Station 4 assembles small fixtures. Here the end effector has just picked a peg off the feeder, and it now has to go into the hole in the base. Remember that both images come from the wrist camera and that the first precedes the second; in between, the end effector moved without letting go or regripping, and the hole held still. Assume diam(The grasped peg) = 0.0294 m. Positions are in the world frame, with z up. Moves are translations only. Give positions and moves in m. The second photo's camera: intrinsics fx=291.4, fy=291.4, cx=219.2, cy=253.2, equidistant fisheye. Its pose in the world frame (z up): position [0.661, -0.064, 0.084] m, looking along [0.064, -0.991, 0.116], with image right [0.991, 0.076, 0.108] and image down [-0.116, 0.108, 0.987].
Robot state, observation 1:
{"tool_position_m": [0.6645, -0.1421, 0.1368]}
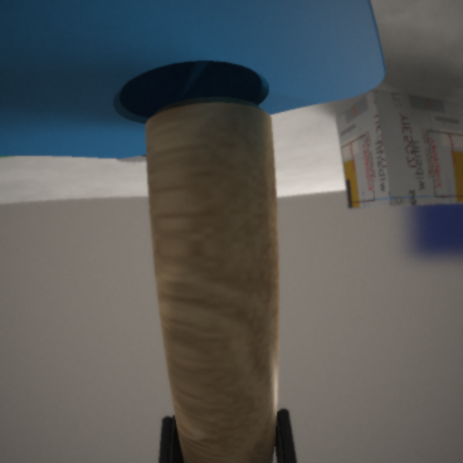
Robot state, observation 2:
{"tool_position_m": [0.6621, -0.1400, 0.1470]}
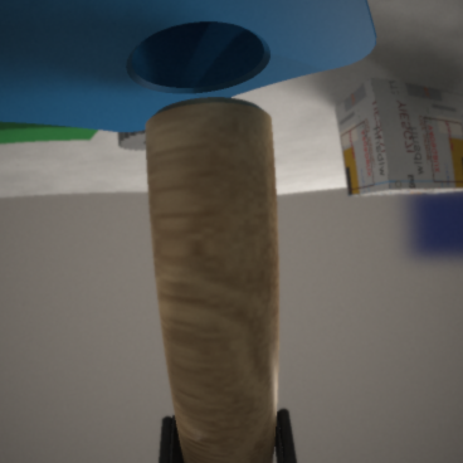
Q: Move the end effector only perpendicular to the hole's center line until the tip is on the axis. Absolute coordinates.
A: [0.6609, -0.1341, 0.1470]
